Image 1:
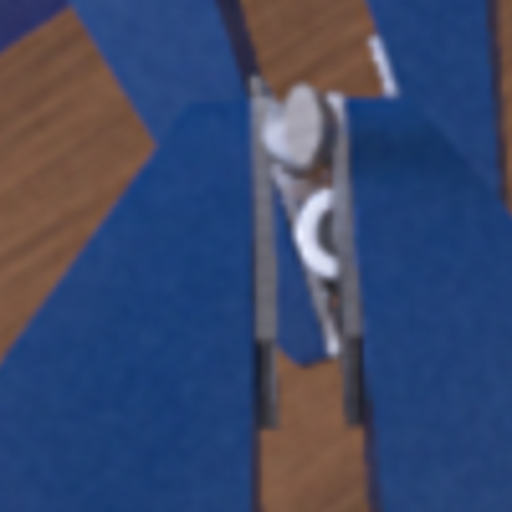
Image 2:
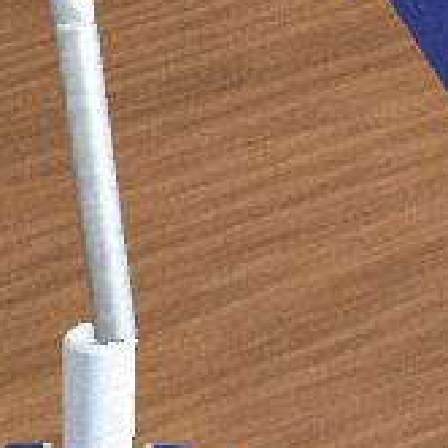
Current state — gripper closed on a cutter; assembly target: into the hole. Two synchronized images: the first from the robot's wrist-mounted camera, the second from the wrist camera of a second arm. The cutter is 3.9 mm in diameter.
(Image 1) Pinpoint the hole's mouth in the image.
[342, 231]
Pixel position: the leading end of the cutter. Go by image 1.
[301, 173]
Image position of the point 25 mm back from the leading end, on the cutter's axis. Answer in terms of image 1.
[301, 159]
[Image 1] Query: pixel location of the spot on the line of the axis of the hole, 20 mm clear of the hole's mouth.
[294, 204]
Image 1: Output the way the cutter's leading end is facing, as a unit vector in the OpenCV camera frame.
[0.05, 0.12, 0.99]
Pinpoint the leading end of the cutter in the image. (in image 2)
[115, 338]
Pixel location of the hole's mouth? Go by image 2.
[99, 335]
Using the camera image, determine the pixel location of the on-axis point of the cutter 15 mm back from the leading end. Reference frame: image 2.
[93, 176]
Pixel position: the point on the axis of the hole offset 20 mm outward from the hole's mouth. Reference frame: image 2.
[102, 129]
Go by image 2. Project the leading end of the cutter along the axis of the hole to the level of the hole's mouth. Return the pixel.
[115, 357]
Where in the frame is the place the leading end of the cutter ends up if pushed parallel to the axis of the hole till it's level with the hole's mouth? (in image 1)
[305, 176]
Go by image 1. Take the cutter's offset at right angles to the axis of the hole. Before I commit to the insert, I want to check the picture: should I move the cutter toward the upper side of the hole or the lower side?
Move it toward the lower side in the picture.
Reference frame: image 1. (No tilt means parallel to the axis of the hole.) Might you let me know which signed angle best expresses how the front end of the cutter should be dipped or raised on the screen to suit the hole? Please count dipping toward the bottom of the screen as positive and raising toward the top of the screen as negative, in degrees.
+4.5°
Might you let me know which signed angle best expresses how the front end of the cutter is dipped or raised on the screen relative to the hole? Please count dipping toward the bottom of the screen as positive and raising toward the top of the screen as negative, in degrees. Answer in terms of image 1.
-4.5°
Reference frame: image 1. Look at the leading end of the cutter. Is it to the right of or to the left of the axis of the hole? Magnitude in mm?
2.7 mm left
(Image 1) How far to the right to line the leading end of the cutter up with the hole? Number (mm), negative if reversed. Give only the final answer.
2.7
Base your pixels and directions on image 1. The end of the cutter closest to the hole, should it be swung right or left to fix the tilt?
It should be swung right.
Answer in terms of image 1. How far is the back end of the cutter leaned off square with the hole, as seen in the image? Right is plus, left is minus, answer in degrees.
10.0°
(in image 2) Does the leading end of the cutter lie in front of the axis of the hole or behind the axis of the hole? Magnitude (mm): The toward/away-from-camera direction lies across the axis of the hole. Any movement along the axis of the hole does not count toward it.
4.8 mm in front
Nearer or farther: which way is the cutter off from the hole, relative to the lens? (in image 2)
Nearer
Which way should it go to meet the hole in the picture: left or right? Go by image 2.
Left
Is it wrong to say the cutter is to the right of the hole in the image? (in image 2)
No
